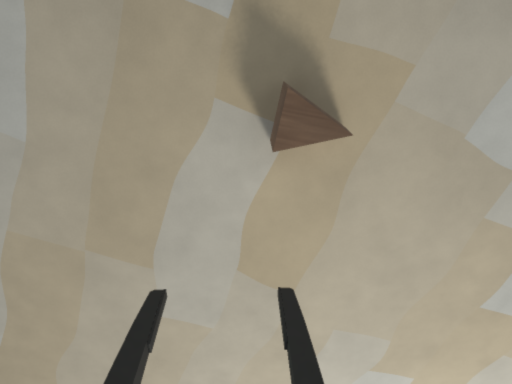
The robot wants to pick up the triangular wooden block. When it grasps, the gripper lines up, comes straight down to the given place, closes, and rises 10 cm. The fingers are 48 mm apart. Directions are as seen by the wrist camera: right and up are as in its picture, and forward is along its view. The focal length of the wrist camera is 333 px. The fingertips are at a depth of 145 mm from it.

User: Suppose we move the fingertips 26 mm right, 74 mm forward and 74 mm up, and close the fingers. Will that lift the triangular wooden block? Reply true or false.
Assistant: false

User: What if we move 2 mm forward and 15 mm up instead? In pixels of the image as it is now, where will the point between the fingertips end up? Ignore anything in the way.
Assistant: (223, 256)

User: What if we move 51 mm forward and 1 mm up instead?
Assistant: (231, 264)
